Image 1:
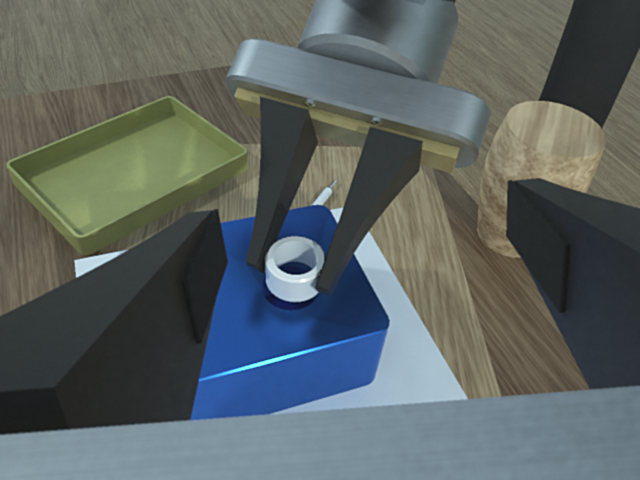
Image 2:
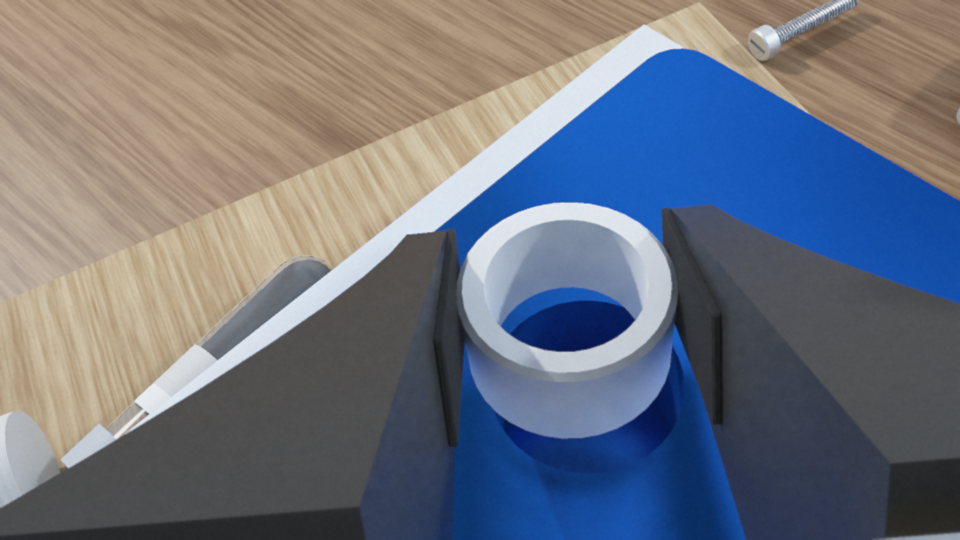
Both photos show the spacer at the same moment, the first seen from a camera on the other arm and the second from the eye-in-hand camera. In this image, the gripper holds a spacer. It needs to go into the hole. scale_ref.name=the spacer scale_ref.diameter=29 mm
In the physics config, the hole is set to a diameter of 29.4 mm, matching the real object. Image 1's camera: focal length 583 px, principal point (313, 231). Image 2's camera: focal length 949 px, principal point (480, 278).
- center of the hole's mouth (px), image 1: (290, 287)
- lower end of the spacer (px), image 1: (294, 278)
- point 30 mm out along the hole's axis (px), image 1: (293, 247)
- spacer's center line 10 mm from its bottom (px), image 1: (295, 265)
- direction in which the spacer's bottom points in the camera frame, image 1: [-0.05, 0.68, 0.74]
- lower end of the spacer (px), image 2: (568, 347)
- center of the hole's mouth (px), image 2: (586, 382)
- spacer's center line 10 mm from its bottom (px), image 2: (566, 308)
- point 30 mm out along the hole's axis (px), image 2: (584, 271)
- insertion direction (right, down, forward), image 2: [0.10, 0.55, 0.83]
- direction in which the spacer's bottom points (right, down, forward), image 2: [0.10, 0.59, 0.80]
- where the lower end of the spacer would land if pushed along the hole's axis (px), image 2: (570, 378)
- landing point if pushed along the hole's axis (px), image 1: (293, 290)

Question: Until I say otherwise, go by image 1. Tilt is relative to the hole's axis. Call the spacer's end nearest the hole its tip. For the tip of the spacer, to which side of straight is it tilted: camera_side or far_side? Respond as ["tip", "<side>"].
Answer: ["tip", "far_side"]

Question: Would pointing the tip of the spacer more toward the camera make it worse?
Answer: No

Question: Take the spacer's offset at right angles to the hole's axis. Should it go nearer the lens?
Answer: No

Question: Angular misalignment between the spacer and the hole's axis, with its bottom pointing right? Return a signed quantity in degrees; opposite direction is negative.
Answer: 1

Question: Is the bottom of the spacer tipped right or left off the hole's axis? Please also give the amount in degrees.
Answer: 1 degree right

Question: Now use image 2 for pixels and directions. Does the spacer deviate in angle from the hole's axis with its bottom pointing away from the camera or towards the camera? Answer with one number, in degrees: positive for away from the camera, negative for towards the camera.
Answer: -3

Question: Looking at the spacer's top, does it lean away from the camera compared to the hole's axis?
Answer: yes
